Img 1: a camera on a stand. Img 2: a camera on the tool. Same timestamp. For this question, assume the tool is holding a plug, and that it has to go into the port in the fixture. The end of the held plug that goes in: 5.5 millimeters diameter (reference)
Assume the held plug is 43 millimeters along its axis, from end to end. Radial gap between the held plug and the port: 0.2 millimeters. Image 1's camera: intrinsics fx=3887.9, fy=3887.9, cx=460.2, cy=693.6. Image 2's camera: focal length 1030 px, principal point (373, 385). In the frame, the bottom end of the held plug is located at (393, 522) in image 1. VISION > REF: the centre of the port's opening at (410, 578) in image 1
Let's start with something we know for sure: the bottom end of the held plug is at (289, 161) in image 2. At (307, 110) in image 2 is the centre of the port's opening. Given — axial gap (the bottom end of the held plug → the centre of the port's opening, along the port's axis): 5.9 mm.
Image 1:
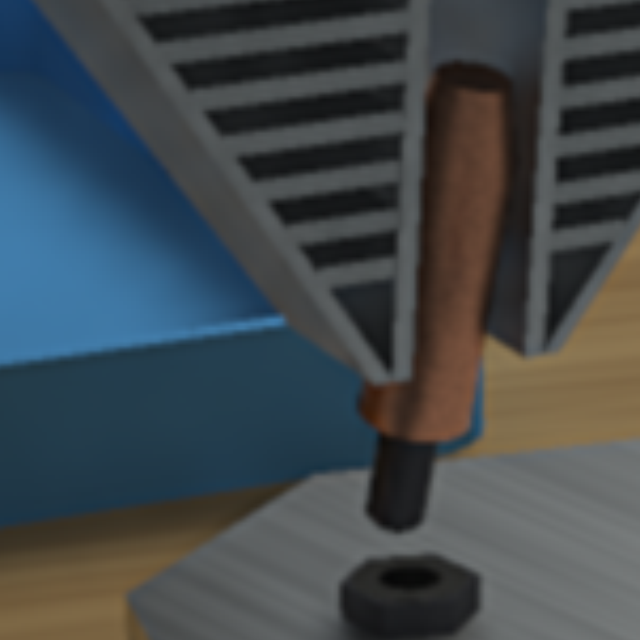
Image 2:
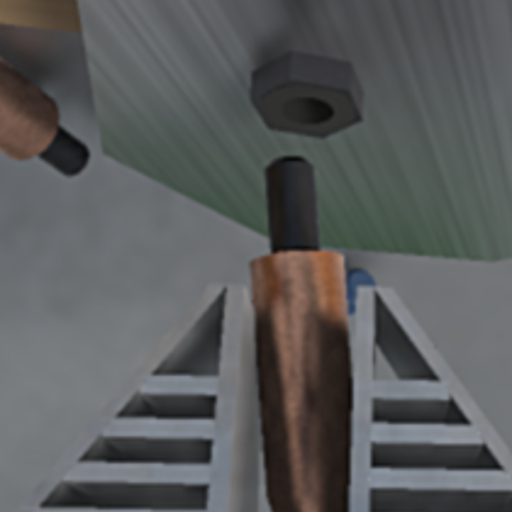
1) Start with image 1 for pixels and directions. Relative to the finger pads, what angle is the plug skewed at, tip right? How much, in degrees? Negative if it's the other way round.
-6
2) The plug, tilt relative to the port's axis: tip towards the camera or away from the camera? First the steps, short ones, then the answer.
If it were straight, the plug would be seen about 68° from end-on
It's seen about 62° from end-on
Its back end leans 68 - 62 = 6° towards the camera, so its tip points away from the camera
Answer: away
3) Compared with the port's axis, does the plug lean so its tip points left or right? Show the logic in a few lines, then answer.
Tip at (393, 522)
30 mm back along its center line: (448, 217)
If it were straight, that would be at (387, 197)
The difference has a component of 59.7 px right
At about 11.69 px/mm, that's 59.7 / 11.69 = 5.1 mm
Its back end leans asin(5.1 / 30) = 10° that way, so its tip points left
Answer: left
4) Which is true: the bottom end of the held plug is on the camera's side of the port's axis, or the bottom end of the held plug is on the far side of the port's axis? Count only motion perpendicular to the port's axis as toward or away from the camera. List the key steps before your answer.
Image 1: tip at (393, 522), port at (410, 578)
Image 2: tip at (289, 161), port at (307, 110)
Let g be the gap along the axis, d the offset away from image 1's camera, and s the offset to the right in image 1
s ≈ -1.4 mm
In image 1 it looks 5.0 mm out along the axis: 0.92 g + 0.38 d = 5.0
In image 2 it looks 5.4 mm out along the axis: 0.87 g - 0.46 d + 0.17 s = 5.4
Solving: g = 5.9 mm, d = -1.1 mm
Answer: camera's side
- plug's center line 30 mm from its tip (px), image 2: (309, 436)
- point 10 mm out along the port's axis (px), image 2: (303, 194)
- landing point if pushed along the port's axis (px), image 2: (291, 112)
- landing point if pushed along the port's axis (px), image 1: (394, 583)
